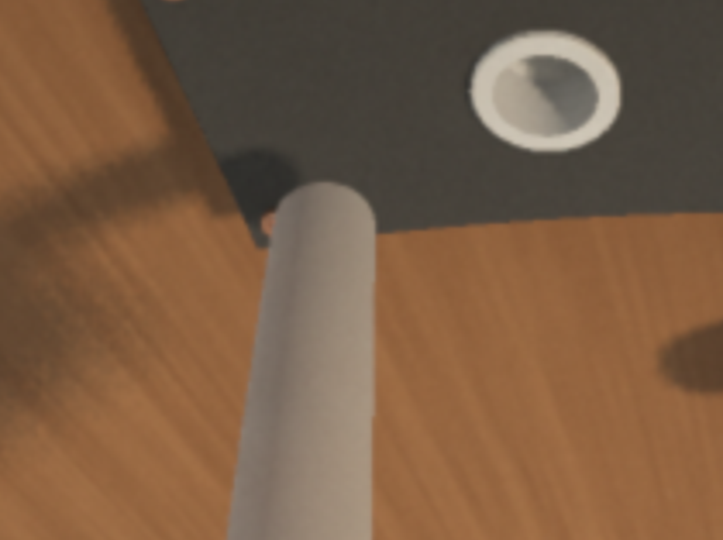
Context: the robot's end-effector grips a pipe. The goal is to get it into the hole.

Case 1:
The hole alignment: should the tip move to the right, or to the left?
Right
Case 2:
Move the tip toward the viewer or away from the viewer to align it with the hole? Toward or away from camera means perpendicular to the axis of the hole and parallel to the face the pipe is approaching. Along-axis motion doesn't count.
Toward
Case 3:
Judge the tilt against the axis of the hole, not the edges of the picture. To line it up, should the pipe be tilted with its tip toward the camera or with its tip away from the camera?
Tilt it 15° with its tip toward the camera.
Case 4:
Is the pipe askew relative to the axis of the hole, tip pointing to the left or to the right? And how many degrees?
5° left
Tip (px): [324, 226]
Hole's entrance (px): [545, 96]
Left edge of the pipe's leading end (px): [273, 224]
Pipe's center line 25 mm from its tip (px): [315, 334]
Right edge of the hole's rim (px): [597, 105]
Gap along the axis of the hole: 16.8 mm
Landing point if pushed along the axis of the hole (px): [341, 144]
